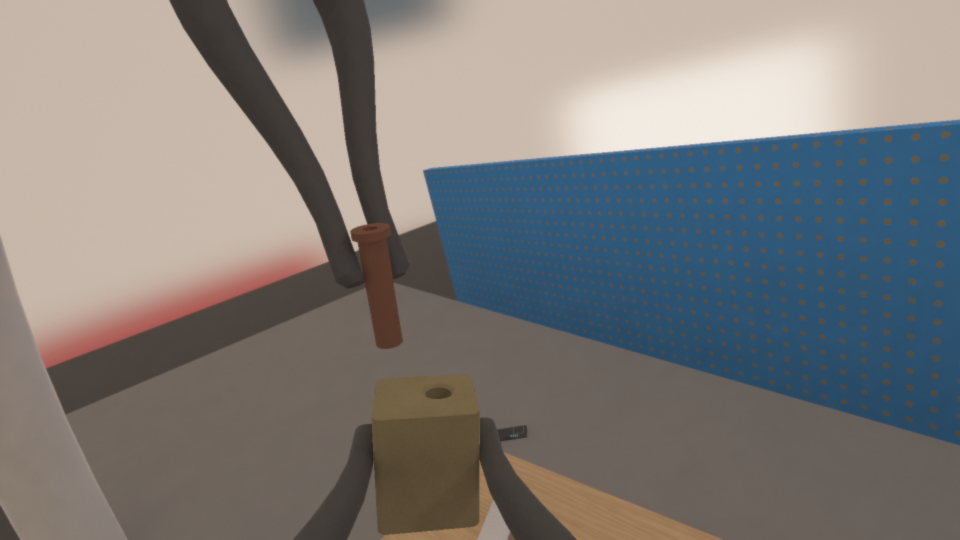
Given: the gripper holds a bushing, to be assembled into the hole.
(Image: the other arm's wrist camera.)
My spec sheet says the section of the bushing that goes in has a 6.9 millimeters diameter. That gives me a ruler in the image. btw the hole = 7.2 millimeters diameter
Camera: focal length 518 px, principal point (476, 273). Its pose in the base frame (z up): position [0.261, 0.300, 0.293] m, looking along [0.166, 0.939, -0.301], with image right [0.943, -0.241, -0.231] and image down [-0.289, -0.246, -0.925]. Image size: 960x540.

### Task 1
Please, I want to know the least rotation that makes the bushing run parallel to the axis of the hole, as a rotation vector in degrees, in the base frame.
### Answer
[-4, 7, 1]
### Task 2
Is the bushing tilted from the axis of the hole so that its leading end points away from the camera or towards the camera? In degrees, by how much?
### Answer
away, 5°
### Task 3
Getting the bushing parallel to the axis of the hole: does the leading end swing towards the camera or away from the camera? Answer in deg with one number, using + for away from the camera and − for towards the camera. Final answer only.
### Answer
-5
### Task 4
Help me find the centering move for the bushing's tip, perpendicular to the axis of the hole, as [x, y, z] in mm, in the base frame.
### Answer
[11.9, -1.7, -2.9]
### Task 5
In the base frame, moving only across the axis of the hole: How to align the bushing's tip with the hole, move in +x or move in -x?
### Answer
+x
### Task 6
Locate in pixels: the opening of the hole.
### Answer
(438, 391)
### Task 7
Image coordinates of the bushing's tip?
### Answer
(389, 342)
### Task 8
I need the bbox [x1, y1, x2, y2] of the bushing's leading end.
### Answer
[376, 336, 402, 349]
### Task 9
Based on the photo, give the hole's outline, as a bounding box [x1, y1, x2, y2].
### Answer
[424, 384, 451, 397]
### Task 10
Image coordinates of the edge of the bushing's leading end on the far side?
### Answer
(389, 336)
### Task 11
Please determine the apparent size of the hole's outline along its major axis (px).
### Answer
27 px
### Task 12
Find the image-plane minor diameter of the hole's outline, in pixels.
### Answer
13 px
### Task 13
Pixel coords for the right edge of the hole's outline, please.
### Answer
(451, 390)
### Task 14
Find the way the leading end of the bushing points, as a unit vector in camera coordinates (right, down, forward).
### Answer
[0.09, 0.93, 0.35]
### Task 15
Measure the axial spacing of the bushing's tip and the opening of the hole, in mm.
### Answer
14 mm
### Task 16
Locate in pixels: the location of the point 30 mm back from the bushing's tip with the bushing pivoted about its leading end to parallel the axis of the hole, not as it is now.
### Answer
(384, 227)
